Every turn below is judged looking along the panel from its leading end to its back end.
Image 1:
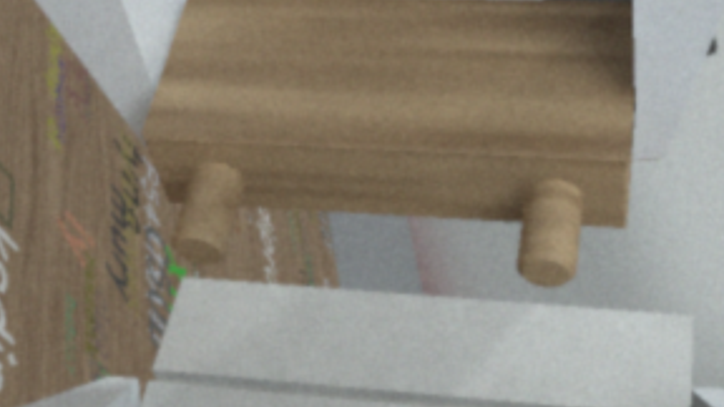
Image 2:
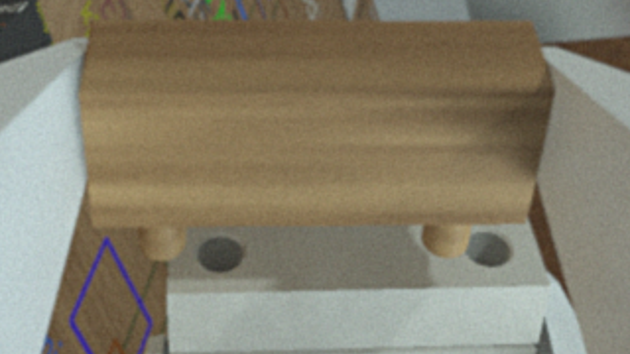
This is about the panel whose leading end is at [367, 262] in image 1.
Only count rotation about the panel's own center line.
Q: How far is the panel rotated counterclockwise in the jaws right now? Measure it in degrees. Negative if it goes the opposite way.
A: -3.1

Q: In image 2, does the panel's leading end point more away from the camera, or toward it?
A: away

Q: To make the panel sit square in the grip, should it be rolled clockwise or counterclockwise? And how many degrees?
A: counterclockwise, 3.1°
